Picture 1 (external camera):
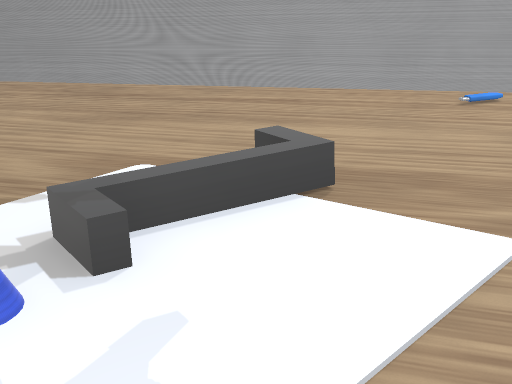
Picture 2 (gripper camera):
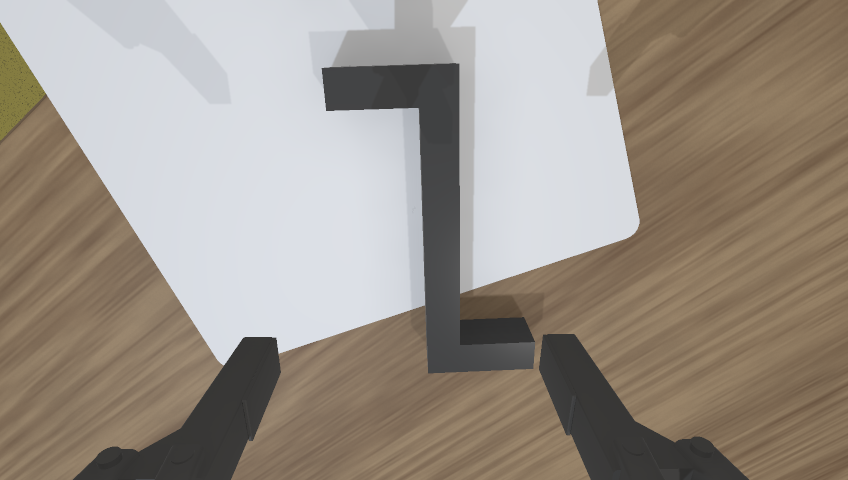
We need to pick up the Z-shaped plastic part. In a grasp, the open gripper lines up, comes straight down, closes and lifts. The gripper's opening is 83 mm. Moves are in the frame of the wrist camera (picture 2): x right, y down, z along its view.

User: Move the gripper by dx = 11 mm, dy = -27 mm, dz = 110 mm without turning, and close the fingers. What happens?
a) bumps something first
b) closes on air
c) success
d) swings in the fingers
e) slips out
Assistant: c

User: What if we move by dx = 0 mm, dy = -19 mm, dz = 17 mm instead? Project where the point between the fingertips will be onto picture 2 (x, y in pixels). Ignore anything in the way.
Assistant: [412, 289]

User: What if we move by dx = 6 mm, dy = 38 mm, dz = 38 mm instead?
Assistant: [429, 425]

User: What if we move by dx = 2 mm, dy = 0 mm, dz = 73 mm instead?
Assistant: [419, 315]

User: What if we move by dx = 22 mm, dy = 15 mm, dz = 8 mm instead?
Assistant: [476, 392]
